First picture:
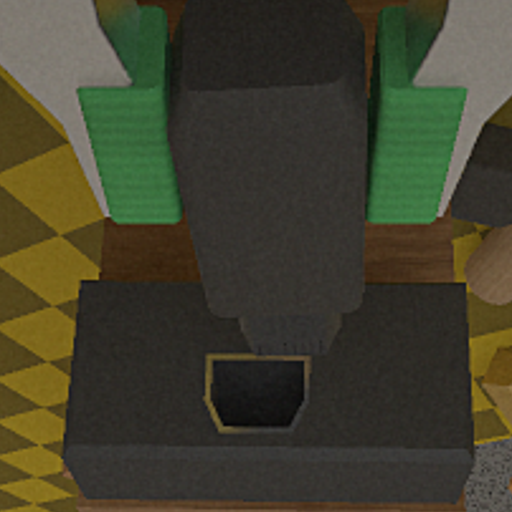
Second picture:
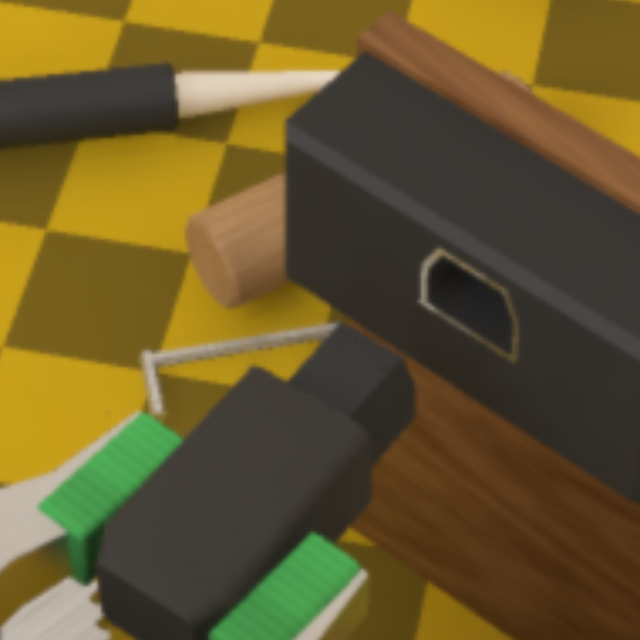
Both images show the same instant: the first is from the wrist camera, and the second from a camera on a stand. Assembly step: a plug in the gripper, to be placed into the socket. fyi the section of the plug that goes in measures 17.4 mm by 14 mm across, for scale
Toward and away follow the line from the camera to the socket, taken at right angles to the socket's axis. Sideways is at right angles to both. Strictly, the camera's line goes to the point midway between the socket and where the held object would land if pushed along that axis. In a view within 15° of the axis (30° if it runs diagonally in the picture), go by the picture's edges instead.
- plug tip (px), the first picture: (291, 321)
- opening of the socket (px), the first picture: (257, 393)
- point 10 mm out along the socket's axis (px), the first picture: (254, 366)
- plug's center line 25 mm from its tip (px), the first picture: (281, 225)
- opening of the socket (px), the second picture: (470, 301)
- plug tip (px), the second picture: (372, 365)
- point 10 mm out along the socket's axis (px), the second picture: (432, 339)
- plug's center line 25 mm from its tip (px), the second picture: (278, 471)
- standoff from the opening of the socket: 17 mm
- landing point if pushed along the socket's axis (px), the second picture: (437, 300)
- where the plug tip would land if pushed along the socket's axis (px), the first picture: (291, 370)
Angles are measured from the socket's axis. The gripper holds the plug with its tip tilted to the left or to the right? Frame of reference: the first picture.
The tip is tilted to the right.
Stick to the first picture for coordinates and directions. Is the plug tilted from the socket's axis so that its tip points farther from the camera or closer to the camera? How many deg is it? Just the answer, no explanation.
1° closer
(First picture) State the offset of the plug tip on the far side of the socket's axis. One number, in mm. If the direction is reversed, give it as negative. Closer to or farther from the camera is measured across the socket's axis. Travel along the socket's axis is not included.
4
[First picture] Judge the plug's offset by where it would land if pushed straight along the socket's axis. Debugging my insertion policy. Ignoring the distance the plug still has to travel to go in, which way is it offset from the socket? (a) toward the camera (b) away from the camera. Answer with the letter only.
b
